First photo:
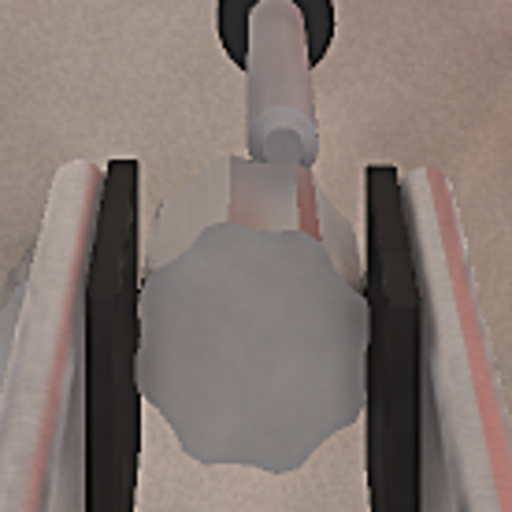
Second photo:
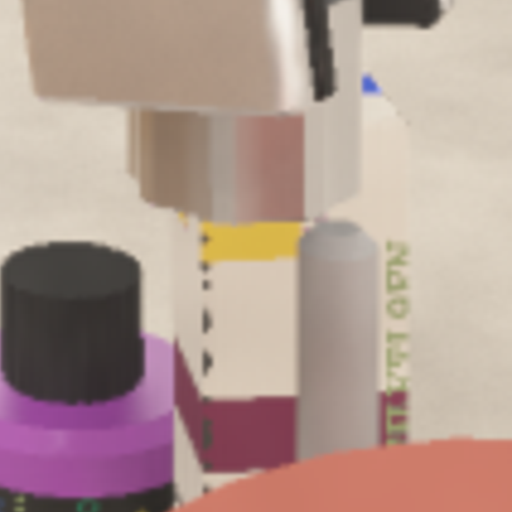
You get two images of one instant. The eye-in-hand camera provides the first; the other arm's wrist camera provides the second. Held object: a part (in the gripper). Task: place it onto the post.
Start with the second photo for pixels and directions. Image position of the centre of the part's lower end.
x=243, y=183
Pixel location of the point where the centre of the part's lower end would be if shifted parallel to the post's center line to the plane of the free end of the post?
x=243, y=192
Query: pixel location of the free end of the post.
x=337, y=227
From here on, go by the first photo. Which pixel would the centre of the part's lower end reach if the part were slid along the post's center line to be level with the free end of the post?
x=252, y=261
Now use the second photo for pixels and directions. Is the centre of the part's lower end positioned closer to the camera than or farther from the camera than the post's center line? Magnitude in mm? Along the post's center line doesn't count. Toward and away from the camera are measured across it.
Farther, 6.1 mm
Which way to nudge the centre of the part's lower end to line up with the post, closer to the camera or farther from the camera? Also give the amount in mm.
Closer, 6.1 mm
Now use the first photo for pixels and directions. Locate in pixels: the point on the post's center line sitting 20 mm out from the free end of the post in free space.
x=288, y=237
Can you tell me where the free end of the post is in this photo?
x=283, y=148
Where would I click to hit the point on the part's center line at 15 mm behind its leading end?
x=252, y=343
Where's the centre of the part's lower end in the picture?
x=252, y=264
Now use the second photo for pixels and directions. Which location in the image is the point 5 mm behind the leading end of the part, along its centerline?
x=243, y=119
